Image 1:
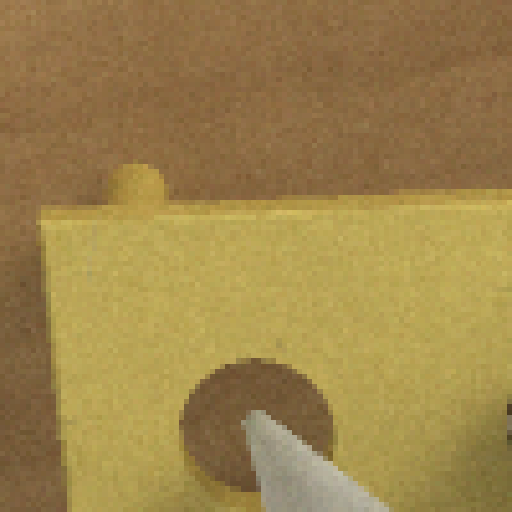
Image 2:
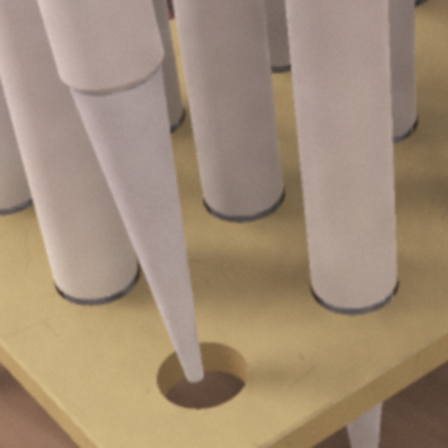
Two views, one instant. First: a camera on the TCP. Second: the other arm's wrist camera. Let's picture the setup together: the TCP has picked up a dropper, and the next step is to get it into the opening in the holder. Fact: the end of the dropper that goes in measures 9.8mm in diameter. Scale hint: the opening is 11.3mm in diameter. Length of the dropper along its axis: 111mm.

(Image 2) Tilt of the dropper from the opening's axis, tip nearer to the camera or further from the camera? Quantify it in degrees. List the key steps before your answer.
If it were straight, the dropper would be seen about 44° from end-on
It's seen about 52° from end-on
Its rear end leans 52 - 44 = 8° further from the camera, so its tip points nearer to the camera
=> nearer, 8 degrees
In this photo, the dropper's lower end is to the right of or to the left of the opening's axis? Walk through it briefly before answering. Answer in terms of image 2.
Tip at (195, 377), opening at (202, 374)
Gap along the axis ≈ 0.3 mm
Pushed straight in, it lands at (195, 378)
Its miss has a component of 7.6 px to the left
Scale that way ≈ 8.29 px/mm
Offset = 7.6 / 8.29 = 0.9 mm
=> left
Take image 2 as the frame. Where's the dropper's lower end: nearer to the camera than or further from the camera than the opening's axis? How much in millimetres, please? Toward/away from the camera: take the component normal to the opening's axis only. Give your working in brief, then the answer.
Image 2: tip at (195, 377), opening at (202, 374)
Image 1: tip at (257, 423), opening at (257, 436)
Let g be the gap along the axis, d the offset away from image 2's camera, and s the offset to the right in image 2
s ≈ -0.9 mm
In image 2 it looks -0.1 mm out along the axis: 0.7 g + 0.72 d = -0.1
In image 1 it looks 0.1 mm across the axis (right is positive): 0.88 d - 0.47 s = 0.1
Solving: g = 0.2 mm, d = -0.4 mm
=> nearer, 0.4 mm
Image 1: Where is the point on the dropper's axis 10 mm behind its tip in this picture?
(281, 460)
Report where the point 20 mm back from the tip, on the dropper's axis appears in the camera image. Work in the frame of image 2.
(159, 240)
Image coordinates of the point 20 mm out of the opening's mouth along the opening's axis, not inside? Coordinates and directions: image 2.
(180, 251)
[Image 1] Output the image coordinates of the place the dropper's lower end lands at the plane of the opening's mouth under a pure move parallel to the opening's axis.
(257, 422)
